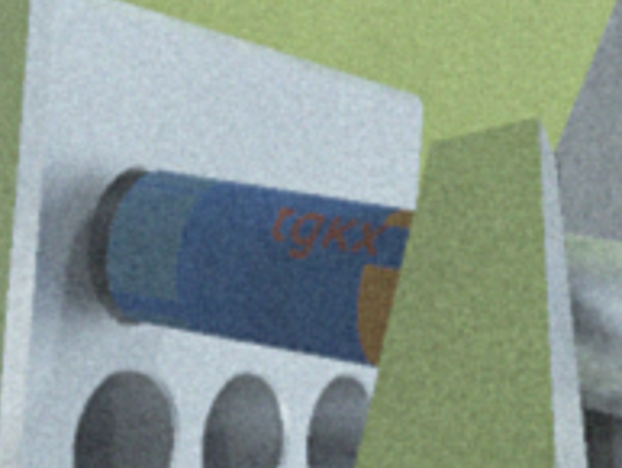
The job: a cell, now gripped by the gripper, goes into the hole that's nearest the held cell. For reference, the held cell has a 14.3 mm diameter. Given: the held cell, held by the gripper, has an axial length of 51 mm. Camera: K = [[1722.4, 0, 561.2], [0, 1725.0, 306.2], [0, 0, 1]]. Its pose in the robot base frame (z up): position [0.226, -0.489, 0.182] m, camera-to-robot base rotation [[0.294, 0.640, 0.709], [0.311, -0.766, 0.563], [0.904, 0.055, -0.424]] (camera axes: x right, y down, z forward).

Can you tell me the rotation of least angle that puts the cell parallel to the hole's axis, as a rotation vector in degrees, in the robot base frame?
[-1, -9, 0]

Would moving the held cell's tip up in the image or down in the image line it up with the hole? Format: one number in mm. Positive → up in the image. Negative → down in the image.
0

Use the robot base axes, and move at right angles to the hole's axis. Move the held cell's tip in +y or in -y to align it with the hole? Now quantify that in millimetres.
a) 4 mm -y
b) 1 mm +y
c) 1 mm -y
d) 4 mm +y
b

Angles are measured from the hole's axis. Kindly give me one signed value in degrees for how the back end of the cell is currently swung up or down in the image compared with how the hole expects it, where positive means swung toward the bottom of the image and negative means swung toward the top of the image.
+6°

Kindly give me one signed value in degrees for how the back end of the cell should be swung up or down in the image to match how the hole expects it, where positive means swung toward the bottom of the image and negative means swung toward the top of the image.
-6°

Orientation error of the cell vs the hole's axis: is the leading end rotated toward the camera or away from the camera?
toward

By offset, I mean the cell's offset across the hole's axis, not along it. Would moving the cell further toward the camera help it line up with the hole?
No

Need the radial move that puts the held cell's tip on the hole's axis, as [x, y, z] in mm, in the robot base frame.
[2.1, 1.5, 0.0]
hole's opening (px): (143,247)
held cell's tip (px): (149,246)
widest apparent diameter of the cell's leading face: 154 px
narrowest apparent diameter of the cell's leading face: 84 px
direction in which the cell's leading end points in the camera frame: [-0.93, -0.16, 0.32]
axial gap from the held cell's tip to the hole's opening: 3 mm
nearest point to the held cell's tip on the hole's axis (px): (166,249)
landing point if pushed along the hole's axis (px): (126,244)
